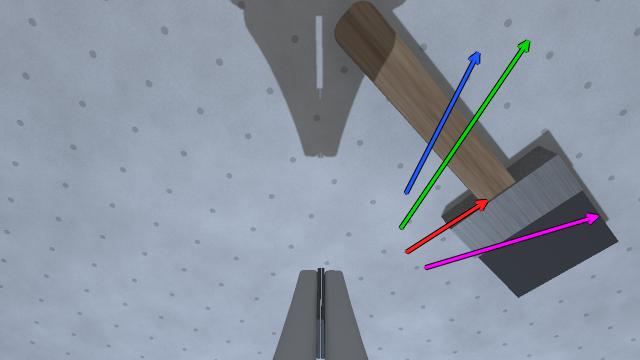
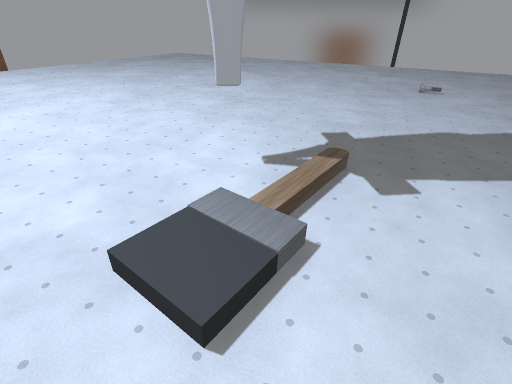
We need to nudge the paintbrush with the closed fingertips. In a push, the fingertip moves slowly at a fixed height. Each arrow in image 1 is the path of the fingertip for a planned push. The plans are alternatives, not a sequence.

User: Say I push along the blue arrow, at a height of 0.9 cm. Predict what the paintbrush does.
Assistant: It slides, and turns clockwise by about 25° (seen from above).

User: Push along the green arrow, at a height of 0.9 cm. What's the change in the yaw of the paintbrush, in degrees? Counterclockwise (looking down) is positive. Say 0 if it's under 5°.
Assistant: -35
